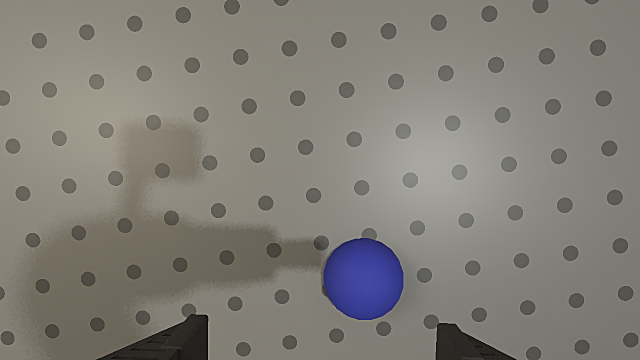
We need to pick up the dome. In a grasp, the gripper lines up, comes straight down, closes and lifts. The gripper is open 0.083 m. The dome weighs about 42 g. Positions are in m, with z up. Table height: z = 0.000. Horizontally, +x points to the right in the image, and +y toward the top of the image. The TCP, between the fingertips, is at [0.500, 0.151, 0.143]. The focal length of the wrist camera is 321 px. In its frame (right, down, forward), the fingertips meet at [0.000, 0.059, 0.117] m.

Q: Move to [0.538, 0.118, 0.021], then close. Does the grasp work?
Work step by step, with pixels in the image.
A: Open fingertips: [319, 291] and [430, 295]
Their height above the table: 0.021 m
Way in: clear.
The fingers overlap it by 0.012 m from their tips.
They meet a corner or a slope.
That's too steep for friction to hold.
Answer: No.

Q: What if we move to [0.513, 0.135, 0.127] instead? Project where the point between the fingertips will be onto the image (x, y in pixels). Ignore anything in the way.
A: [353, 356]
